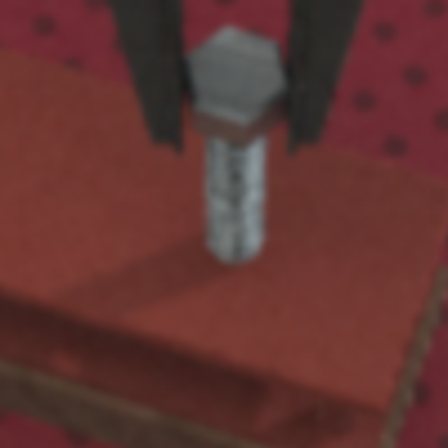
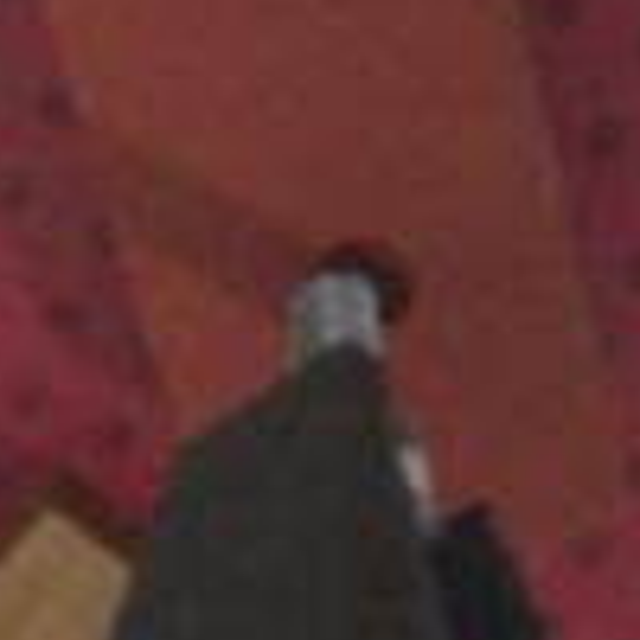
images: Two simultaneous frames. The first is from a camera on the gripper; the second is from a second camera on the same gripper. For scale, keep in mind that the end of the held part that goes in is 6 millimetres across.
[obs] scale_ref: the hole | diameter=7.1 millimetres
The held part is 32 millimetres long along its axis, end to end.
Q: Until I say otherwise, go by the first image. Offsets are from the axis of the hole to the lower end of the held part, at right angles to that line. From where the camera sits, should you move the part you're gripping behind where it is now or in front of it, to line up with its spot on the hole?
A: Behind

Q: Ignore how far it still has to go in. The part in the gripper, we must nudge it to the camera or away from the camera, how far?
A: Away from the camera, 2 mm.

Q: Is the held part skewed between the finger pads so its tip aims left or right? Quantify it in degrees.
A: 0°

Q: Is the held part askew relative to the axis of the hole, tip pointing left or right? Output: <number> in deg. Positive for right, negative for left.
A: 0
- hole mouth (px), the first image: (234, 228)
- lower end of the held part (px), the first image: (234, 240)
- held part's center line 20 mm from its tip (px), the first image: (235, 142)
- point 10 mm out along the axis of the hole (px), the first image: (235, 182)
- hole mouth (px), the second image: (361, 287)
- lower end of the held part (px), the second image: (333, 313)
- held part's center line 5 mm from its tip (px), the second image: (335, 339)
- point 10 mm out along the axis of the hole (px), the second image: (366, 341)
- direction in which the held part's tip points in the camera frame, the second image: [0.10, -0.38, 0.92]
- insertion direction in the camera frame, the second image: [0.10, -0.38, 0.92]
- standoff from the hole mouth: 1 mm
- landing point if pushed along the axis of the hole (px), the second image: (333, 305)
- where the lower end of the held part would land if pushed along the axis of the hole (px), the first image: (234, 247)
